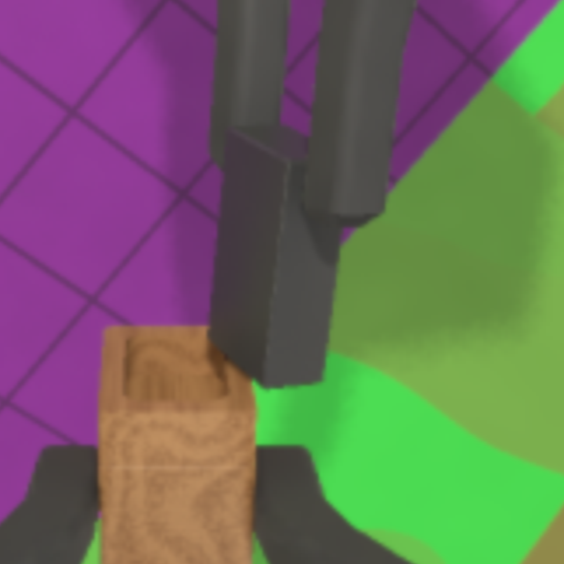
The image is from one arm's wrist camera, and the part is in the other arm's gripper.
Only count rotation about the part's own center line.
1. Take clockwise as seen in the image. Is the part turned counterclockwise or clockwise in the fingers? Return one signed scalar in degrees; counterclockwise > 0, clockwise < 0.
0

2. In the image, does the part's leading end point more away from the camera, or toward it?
away

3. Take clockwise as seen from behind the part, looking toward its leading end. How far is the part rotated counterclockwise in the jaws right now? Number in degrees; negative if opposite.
0
